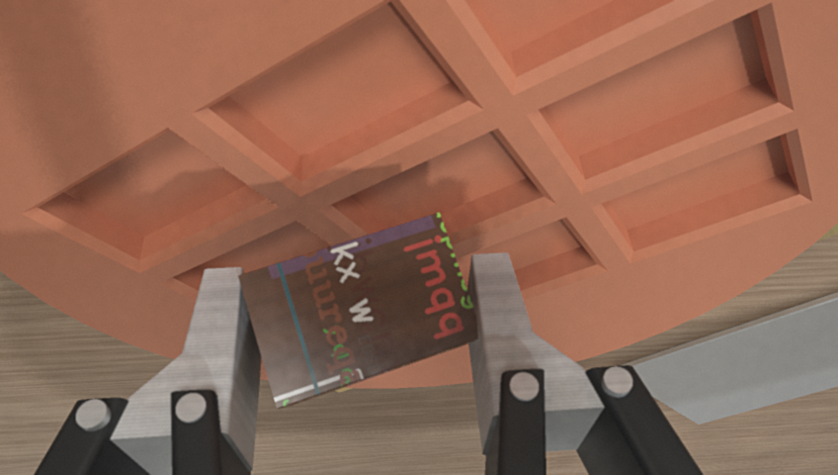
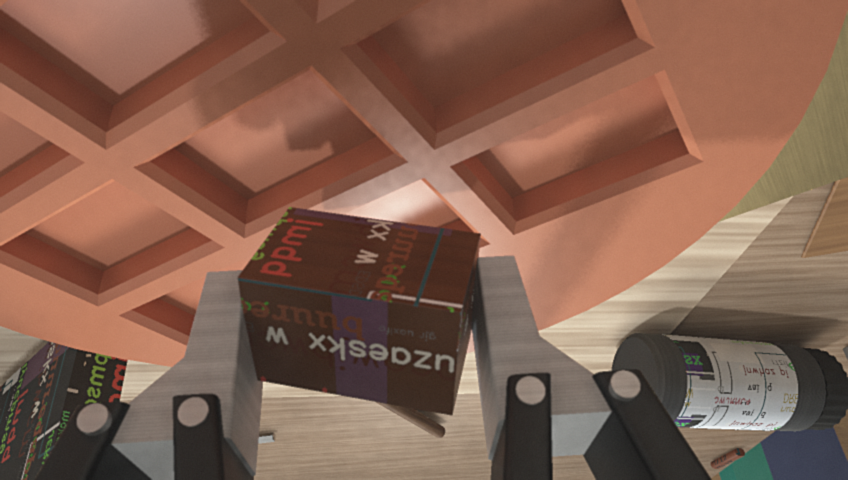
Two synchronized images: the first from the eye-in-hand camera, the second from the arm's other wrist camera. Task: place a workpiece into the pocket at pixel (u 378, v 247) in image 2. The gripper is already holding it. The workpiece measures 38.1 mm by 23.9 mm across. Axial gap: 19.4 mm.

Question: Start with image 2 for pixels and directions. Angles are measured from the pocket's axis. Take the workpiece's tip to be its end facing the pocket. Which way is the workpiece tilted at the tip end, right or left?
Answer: Right

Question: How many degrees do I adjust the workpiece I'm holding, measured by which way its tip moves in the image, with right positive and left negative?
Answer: -16°

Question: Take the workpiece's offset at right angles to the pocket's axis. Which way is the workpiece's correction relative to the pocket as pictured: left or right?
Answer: Left

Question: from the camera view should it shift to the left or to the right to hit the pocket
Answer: to the left

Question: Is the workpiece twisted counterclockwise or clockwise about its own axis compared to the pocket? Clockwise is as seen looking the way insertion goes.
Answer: clockwise

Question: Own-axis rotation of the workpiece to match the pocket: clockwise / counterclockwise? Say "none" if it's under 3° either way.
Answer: counterclockwise

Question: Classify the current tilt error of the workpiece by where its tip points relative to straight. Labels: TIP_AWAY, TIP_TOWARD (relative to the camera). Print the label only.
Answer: TIP_AWAY

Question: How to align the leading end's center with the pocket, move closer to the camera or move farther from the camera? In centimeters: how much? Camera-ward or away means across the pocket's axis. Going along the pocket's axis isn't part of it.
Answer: 2.04 cm farther

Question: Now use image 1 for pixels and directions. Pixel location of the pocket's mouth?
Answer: [340, 111]

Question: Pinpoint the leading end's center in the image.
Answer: [342, 255]

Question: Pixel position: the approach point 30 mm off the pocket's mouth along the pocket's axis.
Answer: [340, 242]

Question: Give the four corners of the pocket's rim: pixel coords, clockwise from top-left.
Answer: [206, 115], [391, 8], [469, 107], [301, 188]

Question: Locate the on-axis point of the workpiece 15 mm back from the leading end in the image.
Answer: [366, 327]

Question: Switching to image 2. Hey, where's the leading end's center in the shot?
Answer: [383, 269]

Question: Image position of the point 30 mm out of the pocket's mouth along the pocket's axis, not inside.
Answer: [382, 360]

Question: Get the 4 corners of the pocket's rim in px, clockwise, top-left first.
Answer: [274, 251], [421, 186], [479, 243], [343, 296]

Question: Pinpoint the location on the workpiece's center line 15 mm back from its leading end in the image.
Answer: [362, 315]

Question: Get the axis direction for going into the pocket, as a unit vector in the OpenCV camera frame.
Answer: [-0.07, -0.82, 0.57]

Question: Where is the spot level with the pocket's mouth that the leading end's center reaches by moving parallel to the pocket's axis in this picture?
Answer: [380, 194]

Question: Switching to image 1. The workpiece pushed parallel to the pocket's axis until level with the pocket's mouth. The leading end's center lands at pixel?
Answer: [342, 180]

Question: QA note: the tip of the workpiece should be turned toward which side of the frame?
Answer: Right

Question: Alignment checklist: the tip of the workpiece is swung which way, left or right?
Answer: left
